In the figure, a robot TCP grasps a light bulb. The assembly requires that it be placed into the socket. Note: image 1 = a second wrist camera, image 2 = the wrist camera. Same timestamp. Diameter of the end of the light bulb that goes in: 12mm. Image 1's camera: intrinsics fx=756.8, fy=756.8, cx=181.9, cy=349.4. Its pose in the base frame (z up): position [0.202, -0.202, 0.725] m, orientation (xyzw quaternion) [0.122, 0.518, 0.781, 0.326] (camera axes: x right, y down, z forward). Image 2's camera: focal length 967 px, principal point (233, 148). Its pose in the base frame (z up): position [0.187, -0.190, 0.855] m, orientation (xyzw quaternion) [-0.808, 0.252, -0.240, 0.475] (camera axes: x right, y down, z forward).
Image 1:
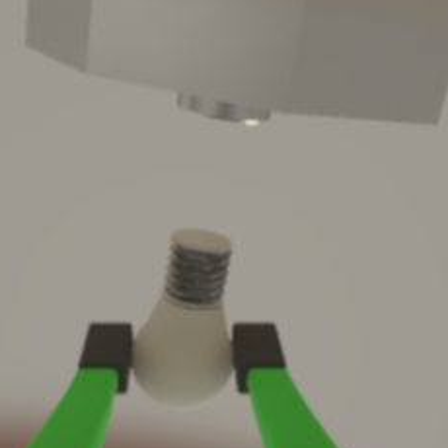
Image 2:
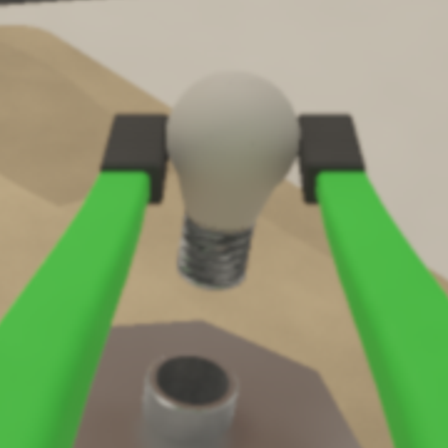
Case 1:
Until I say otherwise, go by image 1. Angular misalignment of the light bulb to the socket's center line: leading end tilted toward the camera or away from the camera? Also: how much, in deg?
0°
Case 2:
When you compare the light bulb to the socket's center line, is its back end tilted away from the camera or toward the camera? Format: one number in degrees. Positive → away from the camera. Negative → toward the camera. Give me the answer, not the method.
0
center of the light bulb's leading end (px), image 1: (202, 238)
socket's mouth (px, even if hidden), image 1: (223, 113)
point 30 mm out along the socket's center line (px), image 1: (196, 275)
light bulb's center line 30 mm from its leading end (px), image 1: (178, 379)
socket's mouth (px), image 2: (192, 379)
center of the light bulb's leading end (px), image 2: (210, 272)
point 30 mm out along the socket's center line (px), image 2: (216, 234)
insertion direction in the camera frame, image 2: [-0.15, 0.89, 0.43]
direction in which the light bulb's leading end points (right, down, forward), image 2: [-0.15, 0.89, 0.43]
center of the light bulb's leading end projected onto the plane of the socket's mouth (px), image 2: (192, 379)
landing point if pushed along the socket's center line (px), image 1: (223, 113)
